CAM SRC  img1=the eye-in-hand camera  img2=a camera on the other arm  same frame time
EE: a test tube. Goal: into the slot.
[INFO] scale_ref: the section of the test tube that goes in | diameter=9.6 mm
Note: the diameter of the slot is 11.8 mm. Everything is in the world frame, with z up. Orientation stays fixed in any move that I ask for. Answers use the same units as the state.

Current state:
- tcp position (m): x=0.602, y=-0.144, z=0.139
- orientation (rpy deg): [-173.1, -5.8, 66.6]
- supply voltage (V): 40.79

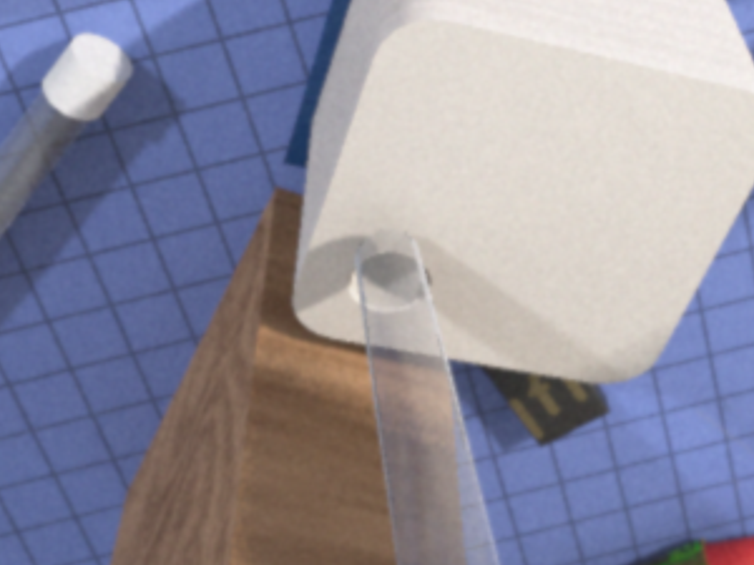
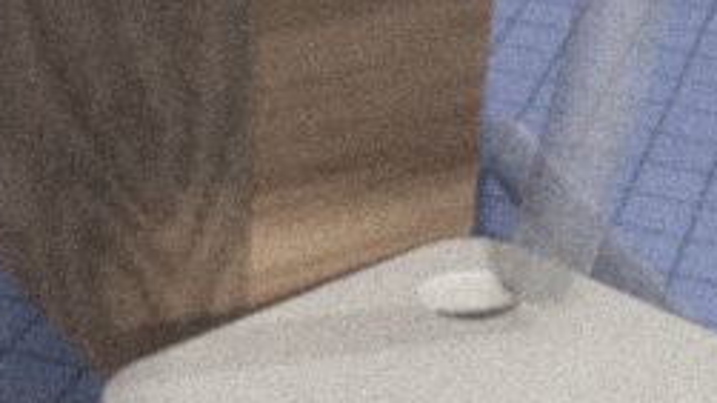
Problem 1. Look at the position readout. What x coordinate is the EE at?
0.602
